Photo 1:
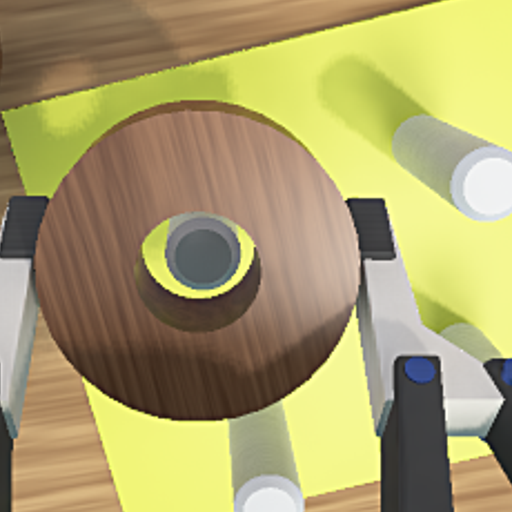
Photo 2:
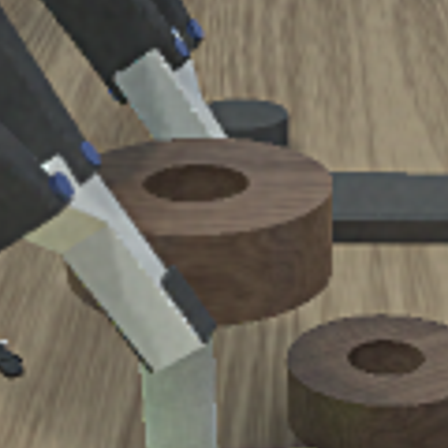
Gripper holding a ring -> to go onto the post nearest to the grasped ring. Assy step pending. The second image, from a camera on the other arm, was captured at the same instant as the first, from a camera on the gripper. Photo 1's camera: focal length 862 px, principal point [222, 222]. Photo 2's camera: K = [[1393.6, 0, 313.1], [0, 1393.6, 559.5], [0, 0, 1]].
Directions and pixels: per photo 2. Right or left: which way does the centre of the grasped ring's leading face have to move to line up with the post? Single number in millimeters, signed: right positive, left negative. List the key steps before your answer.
Leading end at [200, 270], post at [174, 324]
Gap along the axis ≈ 11.8 mm
Pushed straight on, it lands at [202, 324]
Its miss has a component of 28.0 px right
Scale that way ≈ 4.84 px/mm
Offset = 28.0 / 4.84 = 5.8 mm
Answer: -5.8
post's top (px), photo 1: [203, 256]
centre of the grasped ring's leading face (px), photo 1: [198, 244]
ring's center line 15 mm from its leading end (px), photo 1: [198, 267]
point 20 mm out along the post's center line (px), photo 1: [203, 287]
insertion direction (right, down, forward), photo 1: [-0.03, -0.23, 0.97]
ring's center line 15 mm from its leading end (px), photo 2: [196, 199]
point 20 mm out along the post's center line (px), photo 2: [169, 232]
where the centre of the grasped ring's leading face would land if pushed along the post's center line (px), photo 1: [198, 229]

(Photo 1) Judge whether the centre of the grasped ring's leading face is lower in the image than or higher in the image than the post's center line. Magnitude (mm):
higher, 5.7 mm

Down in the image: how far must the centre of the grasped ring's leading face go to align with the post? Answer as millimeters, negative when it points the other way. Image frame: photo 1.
5.7

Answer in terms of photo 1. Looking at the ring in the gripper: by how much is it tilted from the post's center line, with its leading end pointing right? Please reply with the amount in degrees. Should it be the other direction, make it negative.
0
